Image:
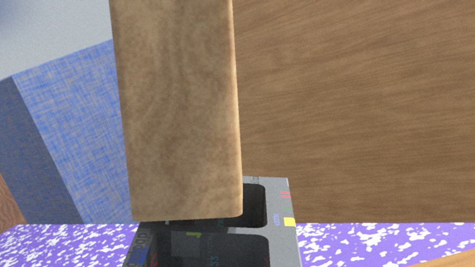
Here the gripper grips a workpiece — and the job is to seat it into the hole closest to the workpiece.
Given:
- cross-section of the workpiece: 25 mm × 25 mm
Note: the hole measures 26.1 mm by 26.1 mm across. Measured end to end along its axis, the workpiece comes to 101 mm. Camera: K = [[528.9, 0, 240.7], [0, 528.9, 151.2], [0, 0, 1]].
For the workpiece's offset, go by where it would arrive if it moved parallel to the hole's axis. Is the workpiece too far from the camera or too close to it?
Too close to the camera, by 5.8 mm.
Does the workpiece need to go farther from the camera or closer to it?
Farther from the camera, by 5.8 mm.
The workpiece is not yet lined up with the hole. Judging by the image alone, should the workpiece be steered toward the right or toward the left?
Toward the right
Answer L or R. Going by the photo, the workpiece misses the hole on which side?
L
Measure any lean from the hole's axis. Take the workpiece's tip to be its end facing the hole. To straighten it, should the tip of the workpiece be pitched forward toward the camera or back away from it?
The tip should be pitched back away from the camera.
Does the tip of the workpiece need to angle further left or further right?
Further left
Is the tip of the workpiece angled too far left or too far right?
Too far right
